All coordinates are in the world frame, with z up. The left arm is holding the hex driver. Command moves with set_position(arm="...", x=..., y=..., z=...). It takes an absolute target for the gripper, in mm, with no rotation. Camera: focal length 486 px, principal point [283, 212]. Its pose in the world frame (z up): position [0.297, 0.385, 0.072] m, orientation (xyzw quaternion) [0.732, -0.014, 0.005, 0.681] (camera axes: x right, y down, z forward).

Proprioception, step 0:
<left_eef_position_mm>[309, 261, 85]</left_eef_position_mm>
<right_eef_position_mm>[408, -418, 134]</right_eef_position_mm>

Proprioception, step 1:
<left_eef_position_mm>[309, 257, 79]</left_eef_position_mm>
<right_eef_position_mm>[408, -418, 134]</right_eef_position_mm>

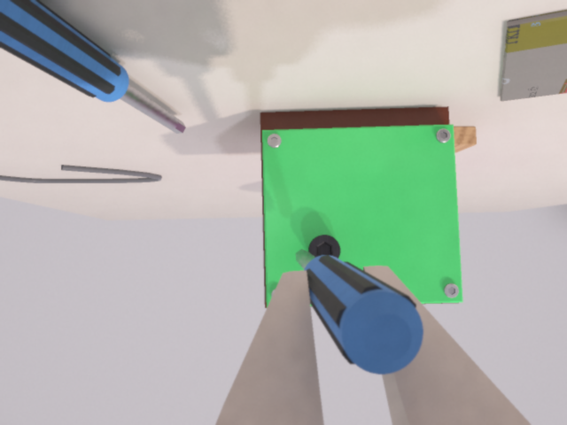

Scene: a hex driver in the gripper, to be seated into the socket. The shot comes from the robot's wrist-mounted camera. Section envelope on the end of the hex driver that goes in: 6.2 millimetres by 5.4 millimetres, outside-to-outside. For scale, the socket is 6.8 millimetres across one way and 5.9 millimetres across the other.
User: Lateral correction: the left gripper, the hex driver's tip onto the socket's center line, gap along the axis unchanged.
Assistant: set_position(arm="left", x=319, y=257, z=77)

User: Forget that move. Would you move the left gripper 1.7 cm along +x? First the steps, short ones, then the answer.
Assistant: Now at [309, 257, 79]
Move by [17, 0, 0]
x: 309 + 17 = 326
y: 257 + 0 = 257
z: 79 + 0 = 79
Answer: set_position(arm="left", x=326, y=257, z=79)
